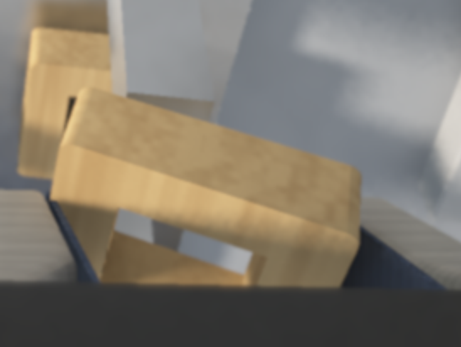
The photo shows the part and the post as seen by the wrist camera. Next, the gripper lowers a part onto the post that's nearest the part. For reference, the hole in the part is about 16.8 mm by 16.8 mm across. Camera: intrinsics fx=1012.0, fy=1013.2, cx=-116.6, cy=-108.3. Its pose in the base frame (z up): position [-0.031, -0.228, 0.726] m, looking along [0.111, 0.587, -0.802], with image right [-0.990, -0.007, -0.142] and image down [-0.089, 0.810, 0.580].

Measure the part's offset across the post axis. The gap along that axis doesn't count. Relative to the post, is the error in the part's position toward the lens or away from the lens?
Away from the lens
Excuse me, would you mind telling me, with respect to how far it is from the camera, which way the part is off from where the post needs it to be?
Too far from the camera
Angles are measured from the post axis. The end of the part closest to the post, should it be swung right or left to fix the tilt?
It should be swung left.
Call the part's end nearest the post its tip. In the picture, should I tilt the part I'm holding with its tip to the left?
Yes
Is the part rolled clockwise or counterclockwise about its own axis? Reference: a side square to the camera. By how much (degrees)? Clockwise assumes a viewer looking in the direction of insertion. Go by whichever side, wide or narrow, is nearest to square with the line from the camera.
clockwise, 3°
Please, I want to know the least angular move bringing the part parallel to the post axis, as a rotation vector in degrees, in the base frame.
[-1, -15, 0]
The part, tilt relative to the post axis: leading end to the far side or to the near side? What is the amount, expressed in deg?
far side, 4°
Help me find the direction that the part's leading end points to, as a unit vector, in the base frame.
[-0.25, 0.01, -0.97]
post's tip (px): (163, 125)
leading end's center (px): (190, 211)
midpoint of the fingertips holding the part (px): (182, 238)
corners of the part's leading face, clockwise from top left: (81, 82), (365, 168), (291, 331), (50, 245)
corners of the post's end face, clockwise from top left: (127, 92), (214, 101), (198, 158), (115, 148)
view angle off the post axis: 48°
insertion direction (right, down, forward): [0.14, -0.58, 0.80]
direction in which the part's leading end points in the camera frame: [0.39, -0.53, 0.76]
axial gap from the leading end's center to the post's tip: 13.5 mm
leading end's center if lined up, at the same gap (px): (172, 207)
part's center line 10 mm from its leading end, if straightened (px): (198, 281)
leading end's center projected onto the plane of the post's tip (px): (180, 129)
